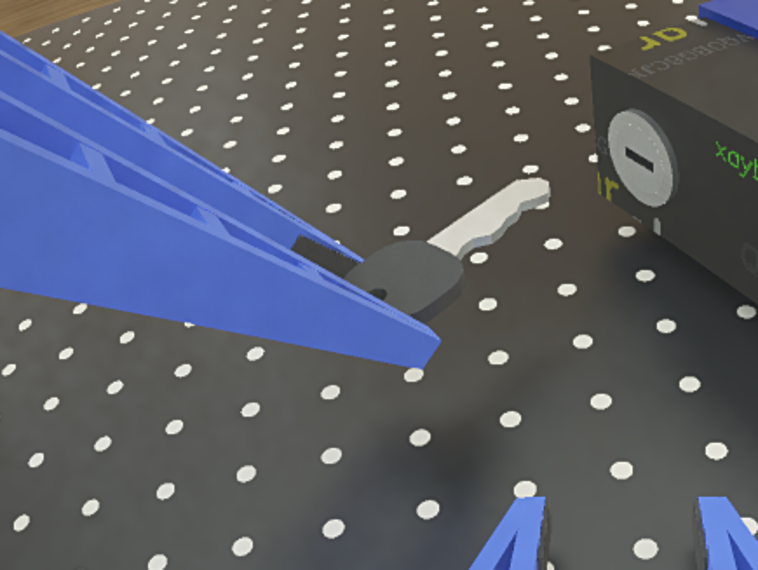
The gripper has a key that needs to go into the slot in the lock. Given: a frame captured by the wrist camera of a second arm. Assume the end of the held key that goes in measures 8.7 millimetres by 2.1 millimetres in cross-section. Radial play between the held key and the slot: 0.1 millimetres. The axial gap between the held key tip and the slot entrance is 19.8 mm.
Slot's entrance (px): (639, 159)
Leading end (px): (544, 184)
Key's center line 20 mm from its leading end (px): (470, 235)
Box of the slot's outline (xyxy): [625, 146, 653, 173]
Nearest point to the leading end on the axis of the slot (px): (557, 195)
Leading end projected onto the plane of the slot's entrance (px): (625, 149)
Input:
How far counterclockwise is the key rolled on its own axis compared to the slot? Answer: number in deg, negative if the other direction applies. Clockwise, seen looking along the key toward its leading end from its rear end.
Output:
0.0
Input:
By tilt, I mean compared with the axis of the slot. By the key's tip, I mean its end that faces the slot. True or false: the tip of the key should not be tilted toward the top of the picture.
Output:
True
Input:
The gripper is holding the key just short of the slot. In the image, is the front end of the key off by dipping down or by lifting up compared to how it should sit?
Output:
up
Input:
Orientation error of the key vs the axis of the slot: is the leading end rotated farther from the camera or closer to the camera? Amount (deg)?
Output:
11.6° farther
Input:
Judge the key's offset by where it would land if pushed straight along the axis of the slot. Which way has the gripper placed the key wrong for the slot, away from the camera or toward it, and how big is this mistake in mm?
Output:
Away from the camera, 3.3 mm.
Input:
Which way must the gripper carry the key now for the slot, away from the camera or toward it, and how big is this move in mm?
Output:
Toward the camera, 3.3 mm.
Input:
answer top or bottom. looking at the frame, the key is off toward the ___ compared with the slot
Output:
top
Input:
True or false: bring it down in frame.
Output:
True
